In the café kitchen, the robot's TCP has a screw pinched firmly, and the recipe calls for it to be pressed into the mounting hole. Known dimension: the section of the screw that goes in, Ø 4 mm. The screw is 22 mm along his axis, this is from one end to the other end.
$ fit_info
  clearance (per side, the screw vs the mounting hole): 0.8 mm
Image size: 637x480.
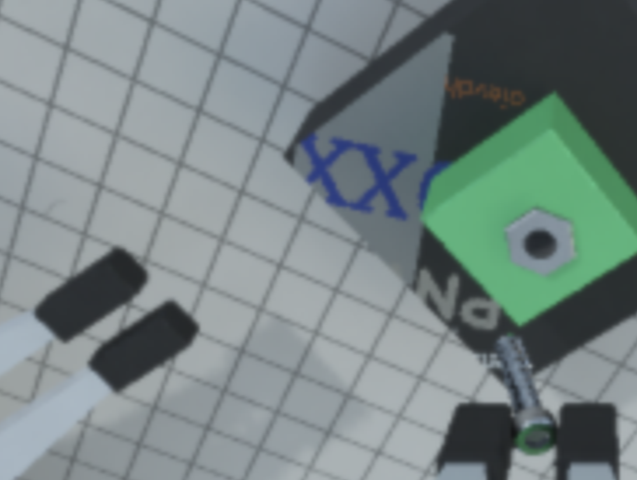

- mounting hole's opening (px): (540, 244)
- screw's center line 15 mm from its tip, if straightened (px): (500, 409)
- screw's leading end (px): (508, 345)
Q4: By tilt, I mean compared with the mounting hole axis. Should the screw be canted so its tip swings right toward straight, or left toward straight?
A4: Right
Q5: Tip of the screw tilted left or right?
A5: Left
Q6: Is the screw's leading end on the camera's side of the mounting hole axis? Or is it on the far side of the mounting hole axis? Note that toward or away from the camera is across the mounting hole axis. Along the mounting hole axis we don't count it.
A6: far side
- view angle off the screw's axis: 35.8°
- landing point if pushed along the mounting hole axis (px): (517, 270)
